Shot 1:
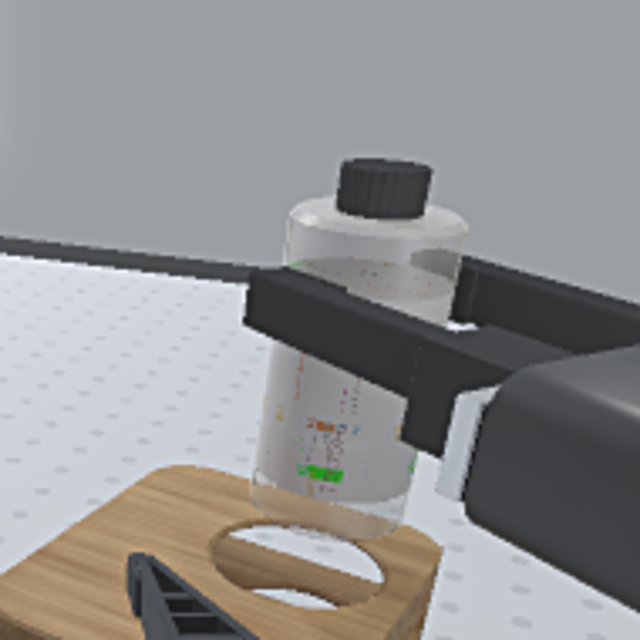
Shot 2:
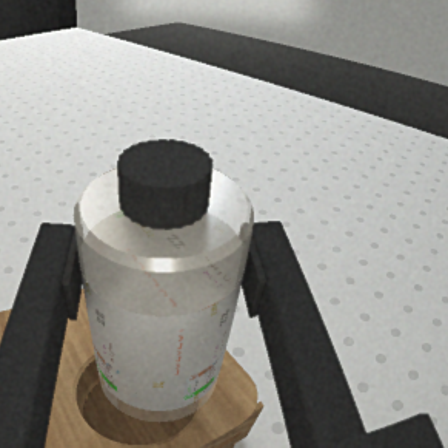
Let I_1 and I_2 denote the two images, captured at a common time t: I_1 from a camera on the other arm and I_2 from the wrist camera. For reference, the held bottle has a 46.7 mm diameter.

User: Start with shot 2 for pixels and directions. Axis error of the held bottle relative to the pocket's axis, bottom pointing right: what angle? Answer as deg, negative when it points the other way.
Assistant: 0
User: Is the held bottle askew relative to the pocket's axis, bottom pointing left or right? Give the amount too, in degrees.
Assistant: 0°
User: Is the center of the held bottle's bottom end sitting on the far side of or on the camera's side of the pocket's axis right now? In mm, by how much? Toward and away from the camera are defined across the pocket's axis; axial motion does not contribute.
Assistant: far side, 0.3 mm
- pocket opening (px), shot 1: (296, 559)
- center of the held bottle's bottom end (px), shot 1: (324, 508)
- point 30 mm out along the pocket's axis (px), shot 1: (311, 474)
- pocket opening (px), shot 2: (137, 390)
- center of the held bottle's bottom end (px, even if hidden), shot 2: (158, 374)
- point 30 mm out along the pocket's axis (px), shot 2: (136, 358)
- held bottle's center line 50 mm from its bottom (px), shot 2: (161, 301)
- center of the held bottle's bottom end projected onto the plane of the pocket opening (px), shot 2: (157, 390)
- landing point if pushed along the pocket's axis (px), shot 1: (316, 553)
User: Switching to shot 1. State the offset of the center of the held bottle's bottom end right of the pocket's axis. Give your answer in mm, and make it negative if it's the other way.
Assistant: 5.8
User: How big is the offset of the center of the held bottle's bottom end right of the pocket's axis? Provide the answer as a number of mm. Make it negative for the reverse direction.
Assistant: 5.8
